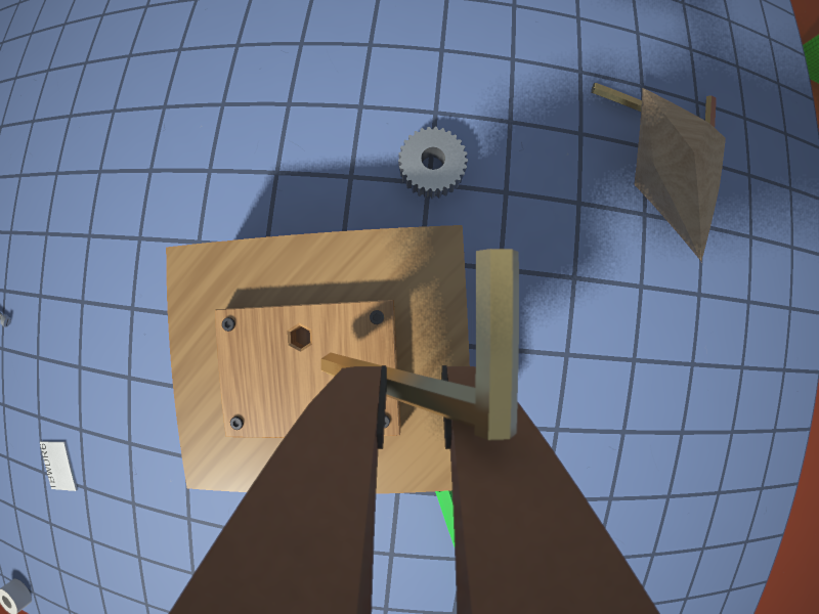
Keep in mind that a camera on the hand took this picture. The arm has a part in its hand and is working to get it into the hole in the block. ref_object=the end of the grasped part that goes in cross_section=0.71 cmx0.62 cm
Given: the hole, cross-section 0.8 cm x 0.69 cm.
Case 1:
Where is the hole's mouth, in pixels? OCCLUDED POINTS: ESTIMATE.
[299, 337]
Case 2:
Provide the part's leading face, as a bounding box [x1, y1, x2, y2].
[321, 354, 338, 373]
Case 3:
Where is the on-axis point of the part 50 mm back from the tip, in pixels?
[413, 389]
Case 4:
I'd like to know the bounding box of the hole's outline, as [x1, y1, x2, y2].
[289, 326, 309, 348]
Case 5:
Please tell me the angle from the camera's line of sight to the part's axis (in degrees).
22 deg
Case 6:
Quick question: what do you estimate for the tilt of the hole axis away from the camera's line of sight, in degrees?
15 deg
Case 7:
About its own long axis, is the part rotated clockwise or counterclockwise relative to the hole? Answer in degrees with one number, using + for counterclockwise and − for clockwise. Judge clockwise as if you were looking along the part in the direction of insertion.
-3
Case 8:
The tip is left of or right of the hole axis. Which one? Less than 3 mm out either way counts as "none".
Right
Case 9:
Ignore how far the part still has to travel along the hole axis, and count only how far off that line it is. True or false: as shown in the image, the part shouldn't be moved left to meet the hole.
False
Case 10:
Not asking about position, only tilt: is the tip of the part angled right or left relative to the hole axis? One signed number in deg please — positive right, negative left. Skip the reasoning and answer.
-31
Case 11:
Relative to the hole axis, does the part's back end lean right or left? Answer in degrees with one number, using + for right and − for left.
31
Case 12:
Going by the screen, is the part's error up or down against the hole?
The error is down on the screen.
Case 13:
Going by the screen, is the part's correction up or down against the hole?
The correction is up on the screen.
